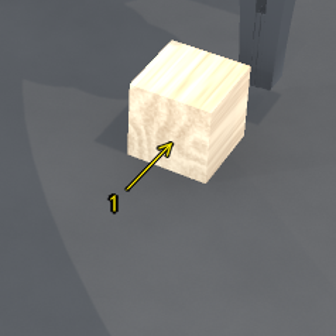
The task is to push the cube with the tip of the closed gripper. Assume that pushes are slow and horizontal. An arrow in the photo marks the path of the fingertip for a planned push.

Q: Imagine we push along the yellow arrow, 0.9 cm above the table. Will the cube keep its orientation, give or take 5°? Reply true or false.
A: true
